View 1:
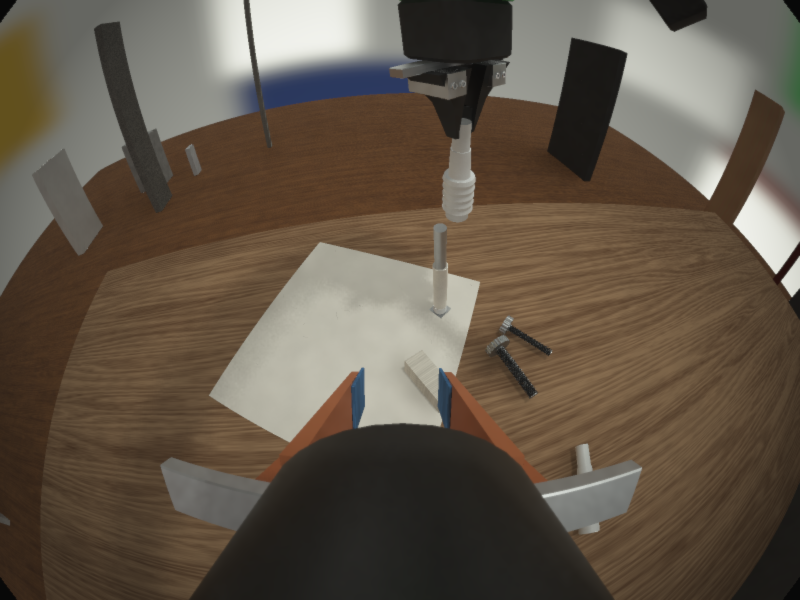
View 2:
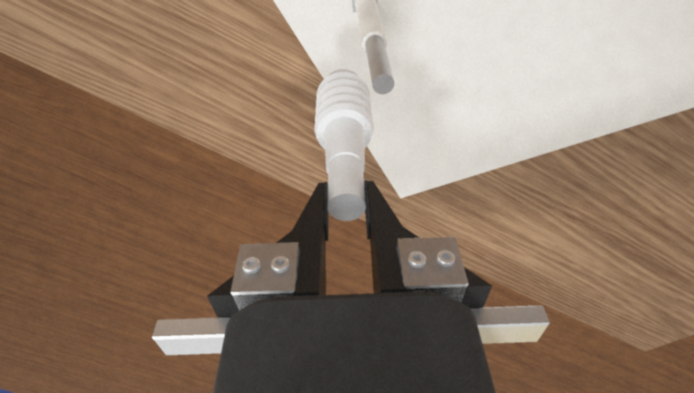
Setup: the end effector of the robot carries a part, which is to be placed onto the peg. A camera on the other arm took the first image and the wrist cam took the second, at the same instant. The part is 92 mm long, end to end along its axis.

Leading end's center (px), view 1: (456, 215)
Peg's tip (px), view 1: (440, 227)
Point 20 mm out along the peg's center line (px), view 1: (439, 210)
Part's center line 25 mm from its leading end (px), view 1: (458, 193)
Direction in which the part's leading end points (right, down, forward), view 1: [0.08, 0.55, 0.83]
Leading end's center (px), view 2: (342, 86)
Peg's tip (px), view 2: (383, 84)
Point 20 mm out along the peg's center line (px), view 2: (387, 104)
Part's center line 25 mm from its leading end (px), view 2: (343, 111)
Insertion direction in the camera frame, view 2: [-0.04, -0.69, 0.72]
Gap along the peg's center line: 2 mm
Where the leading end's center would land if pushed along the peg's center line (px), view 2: (342, 85)
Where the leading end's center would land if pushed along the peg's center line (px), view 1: (456, 216)
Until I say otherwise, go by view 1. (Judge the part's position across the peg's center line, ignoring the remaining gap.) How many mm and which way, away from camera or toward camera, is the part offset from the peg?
16 mm away from the camera.
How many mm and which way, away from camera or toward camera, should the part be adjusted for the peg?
16 mm toward the camera.
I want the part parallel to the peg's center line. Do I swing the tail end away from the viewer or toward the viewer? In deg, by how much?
0°
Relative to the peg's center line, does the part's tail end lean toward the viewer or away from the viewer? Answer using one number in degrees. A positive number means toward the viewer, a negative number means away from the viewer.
0
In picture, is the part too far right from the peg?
Yes
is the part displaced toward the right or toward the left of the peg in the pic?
toward the right
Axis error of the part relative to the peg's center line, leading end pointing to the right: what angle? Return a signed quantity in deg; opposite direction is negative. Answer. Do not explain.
-1
